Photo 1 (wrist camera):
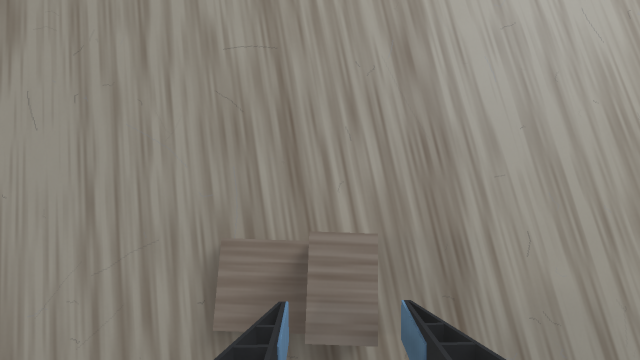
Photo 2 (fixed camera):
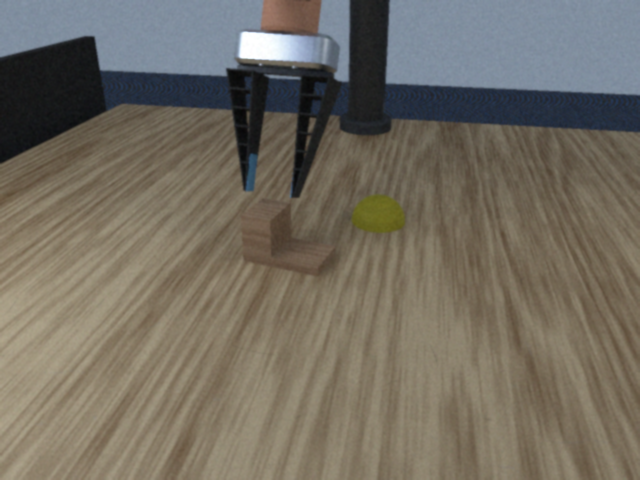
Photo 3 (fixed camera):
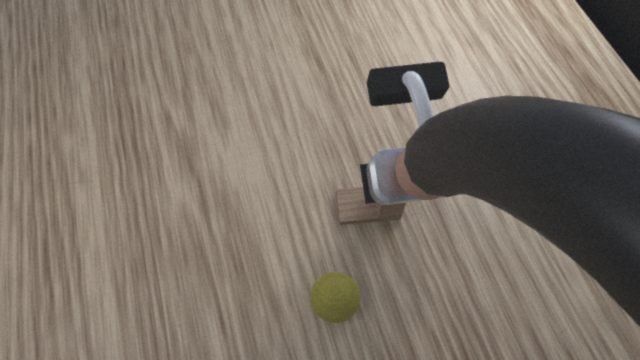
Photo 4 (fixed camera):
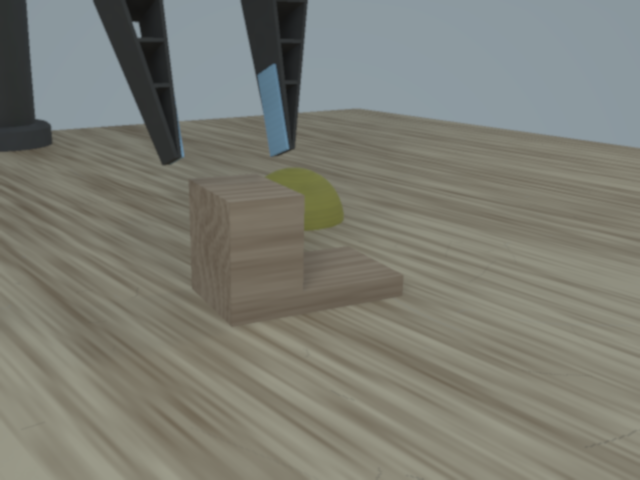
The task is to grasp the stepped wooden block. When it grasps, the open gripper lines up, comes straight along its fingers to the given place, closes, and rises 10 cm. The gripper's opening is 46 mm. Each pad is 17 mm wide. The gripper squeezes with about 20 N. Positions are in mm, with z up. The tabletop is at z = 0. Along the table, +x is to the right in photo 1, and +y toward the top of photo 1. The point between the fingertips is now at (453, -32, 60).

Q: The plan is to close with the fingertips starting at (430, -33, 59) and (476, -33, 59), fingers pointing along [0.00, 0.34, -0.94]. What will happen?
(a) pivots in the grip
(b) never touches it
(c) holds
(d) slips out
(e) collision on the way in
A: b
